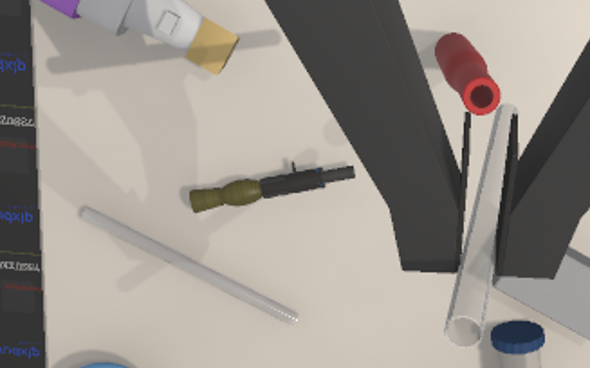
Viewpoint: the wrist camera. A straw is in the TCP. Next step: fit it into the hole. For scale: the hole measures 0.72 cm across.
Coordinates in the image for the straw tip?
x=507, y=114
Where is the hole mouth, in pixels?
x=481, y=96
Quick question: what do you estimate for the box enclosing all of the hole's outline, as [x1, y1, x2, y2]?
[470, 85, 493, 108]
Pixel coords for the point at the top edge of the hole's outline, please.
x=482, y=85
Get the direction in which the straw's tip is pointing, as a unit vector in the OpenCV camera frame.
[0.19, -0.44, 0.88]
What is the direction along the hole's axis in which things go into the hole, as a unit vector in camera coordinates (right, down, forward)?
[-0.01, -0.32, 0.95]
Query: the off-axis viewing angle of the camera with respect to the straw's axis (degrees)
19°
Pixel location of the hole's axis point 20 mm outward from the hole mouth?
x=489, y=109
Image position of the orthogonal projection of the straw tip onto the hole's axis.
x=493, y=116
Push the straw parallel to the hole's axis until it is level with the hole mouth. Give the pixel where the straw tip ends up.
x=493, y=95
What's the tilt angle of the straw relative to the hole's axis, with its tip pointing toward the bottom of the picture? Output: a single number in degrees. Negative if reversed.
-8
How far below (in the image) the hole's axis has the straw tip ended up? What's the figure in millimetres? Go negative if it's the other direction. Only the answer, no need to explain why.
0
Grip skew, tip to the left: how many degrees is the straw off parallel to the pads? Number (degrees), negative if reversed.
-6
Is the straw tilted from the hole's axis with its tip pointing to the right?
yes
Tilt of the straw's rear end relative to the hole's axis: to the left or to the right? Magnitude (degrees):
left, 11°
